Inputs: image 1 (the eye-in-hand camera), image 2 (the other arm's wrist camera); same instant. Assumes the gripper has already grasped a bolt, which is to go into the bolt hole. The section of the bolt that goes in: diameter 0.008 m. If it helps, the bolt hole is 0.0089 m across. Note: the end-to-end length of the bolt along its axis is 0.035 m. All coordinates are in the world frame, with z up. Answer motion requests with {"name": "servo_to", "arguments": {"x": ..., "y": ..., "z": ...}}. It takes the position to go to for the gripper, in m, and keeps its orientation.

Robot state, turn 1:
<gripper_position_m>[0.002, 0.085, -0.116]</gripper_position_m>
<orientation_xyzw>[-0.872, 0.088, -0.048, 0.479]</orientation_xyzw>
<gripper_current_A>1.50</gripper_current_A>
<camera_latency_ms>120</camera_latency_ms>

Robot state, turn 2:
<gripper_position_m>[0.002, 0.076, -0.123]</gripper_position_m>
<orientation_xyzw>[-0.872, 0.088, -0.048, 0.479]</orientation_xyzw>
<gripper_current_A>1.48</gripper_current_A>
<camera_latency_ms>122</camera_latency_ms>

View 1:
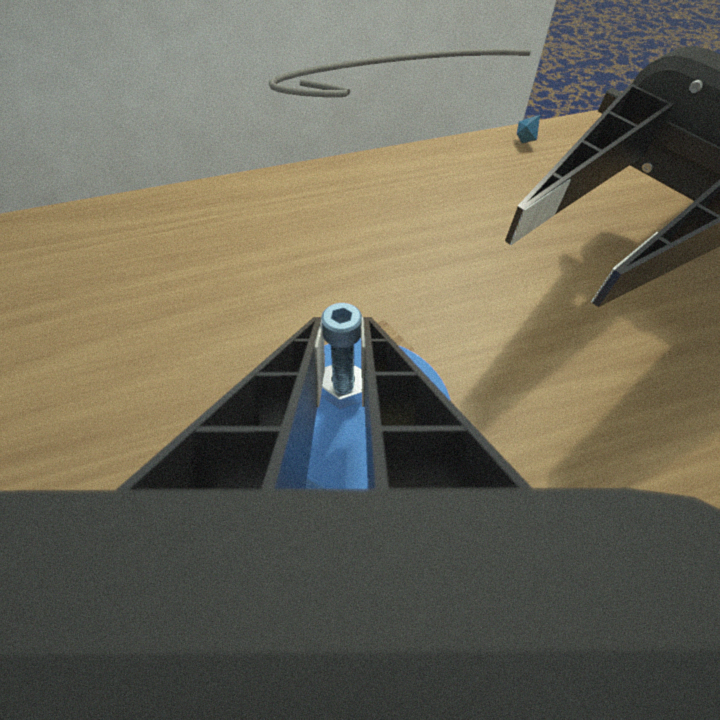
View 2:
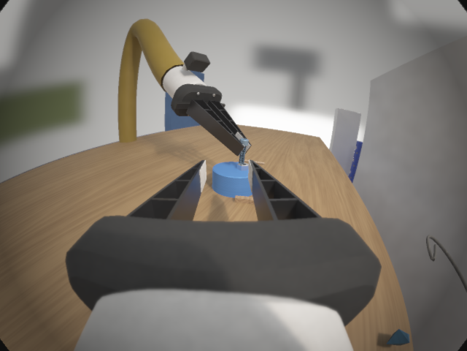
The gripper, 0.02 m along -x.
{"name": "servo_to", "arguments": {"x": -0.018, "y": 0.076, "z": -0.123}}
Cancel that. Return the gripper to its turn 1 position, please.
{"name": "servo_to", "arguments": {"x": 0.002, "y": 0.085, "z": -0.116}}
